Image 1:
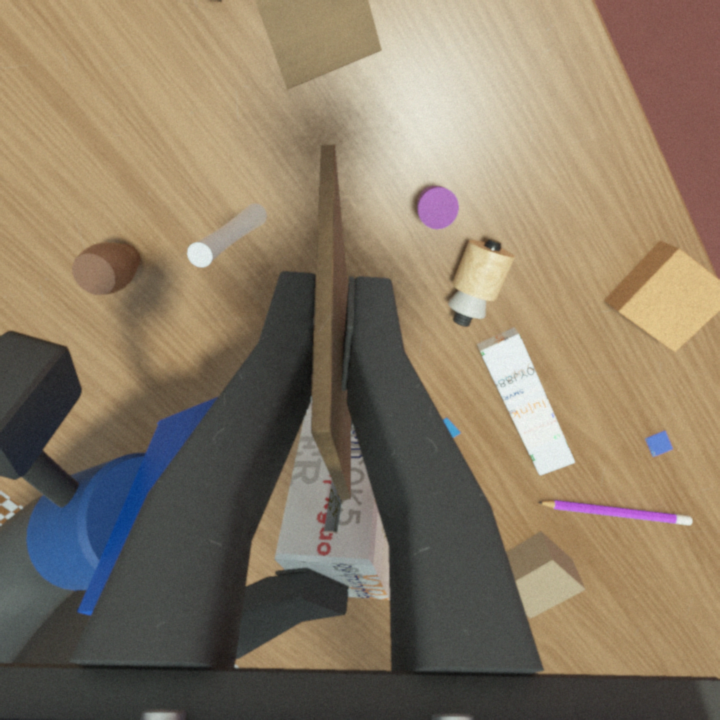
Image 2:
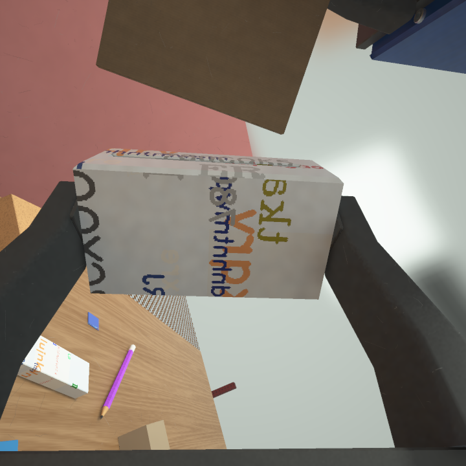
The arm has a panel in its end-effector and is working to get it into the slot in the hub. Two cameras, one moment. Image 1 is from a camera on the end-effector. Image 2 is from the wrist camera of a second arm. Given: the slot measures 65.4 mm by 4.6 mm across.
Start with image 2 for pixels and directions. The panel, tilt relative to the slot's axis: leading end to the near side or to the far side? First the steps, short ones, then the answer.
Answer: If it were straight, the panel would be seen about 89° from end-on
It's seen about 97° from end-on
Its rear end leans 97 - 89 = 8° to the far side, so its leading end points to the near side
Answer: near side

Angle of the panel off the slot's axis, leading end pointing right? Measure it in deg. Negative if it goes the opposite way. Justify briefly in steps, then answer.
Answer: Leading end at (196, 103)
20 mm back along its center line: (214, 39)
If it were straight, that would be at (197, 32)
The difference has a component of 16.5 px right
At about 3.2 px/mm, that's 16.5 / 3.2 = 5.2 mm
Its rear end leans asin(5.2 / 20) = 15° that way, so its leading end points left
Answer: -15

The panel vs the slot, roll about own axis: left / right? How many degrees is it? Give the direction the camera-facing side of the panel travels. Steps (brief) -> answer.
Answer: Across its leading end, its midline runs from (97, 66) to (282, 134)
Matched to the slot, that would run from (99, 68) to (284, 134)
So it's rolled about 5° right
Answer: 5° right

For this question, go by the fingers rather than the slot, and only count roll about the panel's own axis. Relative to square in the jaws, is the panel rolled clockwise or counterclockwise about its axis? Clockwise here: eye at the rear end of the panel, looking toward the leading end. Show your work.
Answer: Across its leading end, its midline runs from (97, 66) to (282, 134)
Square in the fingers, that would run from (98, 67) to (283, 134)
So it's rolled about 2° counterclockwise
Answer: counterclockwise

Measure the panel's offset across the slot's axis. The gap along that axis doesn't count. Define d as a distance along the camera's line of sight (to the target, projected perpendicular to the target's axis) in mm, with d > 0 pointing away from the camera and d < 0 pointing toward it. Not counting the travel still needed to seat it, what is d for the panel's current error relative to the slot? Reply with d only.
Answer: 4.2
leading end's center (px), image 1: (346, 403)
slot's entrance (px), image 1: (343, 441)
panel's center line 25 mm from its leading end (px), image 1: (341, 375)
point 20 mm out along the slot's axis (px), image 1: (331, 411)
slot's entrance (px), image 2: (208, 160)
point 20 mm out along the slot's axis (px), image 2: (210, 97)
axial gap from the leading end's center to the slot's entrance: 18.0 mm
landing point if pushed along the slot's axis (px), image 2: (195, 157)
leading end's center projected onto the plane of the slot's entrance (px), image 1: (355, 430)

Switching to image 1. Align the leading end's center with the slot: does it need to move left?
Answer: yes
